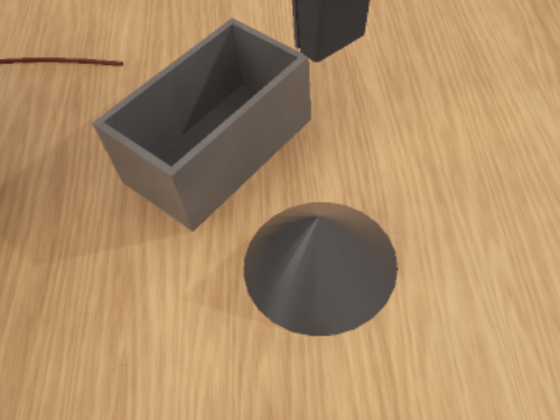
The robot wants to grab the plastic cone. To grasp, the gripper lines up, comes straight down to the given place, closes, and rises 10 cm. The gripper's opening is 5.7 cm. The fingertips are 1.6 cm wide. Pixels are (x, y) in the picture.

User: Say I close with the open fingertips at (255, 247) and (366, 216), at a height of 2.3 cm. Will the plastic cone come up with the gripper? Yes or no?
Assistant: No
